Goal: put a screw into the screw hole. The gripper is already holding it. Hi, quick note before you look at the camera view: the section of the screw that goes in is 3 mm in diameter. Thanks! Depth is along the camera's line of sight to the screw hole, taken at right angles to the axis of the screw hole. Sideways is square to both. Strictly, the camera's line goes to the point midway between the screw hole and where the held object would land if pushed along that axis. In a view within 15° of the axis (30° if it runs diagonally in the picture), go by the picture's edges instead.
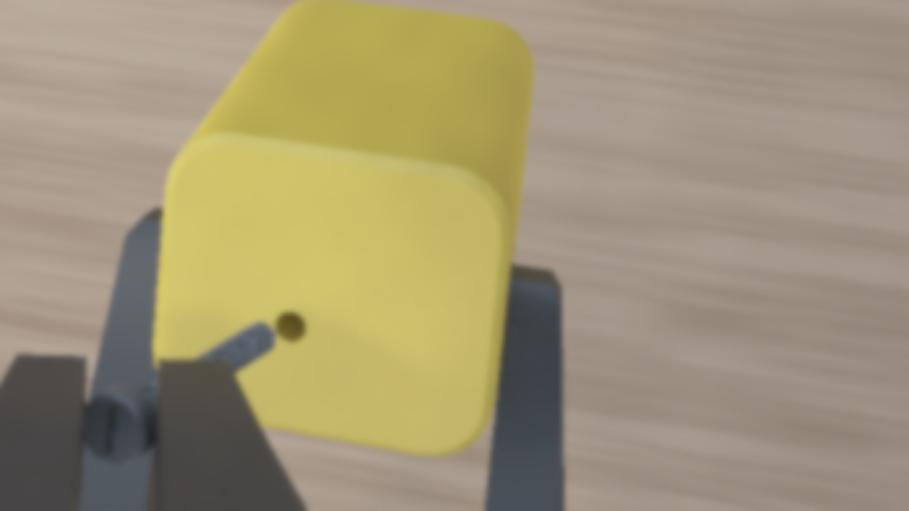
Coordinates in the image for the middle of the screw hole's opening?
(290, 326)
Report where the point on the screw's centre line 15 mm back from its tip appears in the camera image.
(185, 384)
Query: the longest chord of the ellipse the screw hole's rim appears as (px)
33
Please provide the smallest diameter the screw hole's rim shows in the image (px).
30
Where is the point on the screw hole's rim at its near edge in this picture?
(296, 312)
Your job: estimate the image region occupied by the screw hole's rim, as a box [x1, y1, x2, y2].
[274, 311, 306, 342]
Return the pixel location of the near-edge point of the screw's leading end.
(268, 322)
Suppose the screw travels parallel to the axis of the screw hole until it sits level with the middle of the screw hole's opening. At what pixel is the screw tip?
(292, 270)
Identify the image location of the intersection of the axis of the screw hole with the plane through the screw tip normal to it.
(260, 397)
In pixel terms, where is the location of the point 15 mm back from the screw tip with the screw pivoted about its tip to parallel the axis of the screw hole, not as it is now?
(228, 411)
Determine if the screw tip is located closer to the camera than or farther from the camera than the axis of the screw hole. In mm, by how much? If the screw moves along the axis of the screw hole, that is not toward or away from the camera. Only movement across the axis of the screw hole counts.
5.4 mm closer
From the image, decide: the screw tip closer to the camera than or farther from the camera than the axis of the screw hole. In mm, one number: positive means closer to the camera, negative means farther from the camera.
5.4
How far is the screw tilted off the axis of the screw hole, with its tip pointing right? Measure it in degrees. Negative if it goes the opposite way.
16
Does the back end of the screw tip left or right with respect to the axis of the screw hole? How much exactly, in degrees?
16° left
